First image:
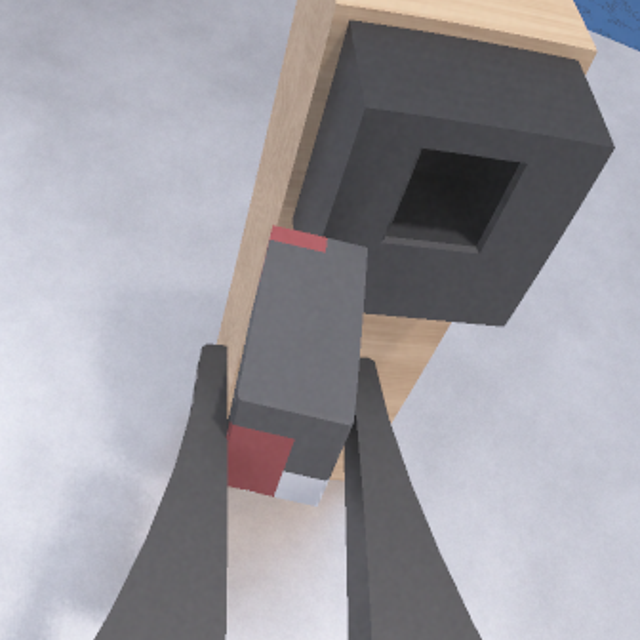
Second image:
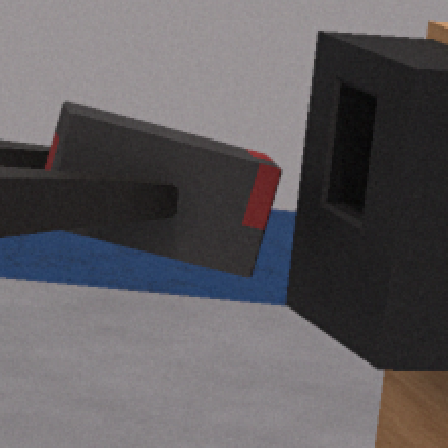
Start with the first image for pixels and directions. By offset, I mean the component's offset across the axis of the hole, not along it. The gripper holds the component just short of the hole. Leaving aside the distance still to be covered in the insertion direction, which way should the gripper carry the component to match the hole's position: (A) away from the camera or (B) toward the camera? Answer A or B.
B

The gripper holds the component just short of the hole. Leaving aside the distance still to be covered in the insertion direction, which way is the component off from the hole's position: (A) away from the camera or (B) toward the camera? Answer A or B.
A

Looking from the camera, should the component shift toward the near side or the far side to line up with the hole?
Near side

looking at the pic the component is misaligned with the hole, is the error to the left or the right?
to the left

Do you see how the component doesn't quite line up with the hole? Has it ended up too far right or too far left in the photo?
It's ended up too far left.

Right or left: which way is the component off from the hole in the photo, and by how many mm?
Left, 26.2 mm

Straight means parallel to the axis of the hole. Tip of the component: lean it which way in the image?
Left

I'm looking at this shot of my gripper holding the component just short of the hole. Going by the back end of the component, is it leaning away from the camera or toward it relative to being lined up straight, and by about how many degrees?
Toward the camera, 13.4°

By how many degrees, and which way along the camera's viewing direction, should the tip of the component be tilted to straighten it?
13.4° toward the camera

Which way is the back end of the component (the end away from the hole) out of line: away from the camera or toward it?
Toward it
